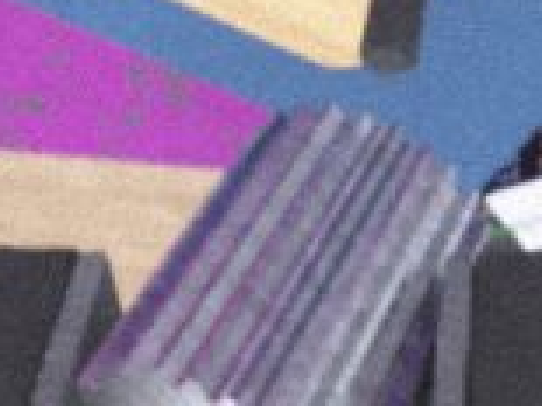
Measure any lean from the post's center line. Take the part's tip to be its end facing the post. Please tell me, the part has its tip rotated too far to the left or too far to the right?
Too far to the right.
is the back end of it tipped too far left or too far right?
left
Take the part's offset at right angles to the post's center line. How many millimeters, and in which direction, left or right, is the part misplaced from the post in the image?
0.6 mm, right
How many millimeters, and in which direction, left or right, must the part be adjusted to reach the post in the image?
0.6 mm, left
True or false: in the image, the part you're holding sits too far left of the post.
False
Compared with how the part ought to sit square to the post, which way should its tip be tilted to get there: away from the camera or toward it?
Toward it
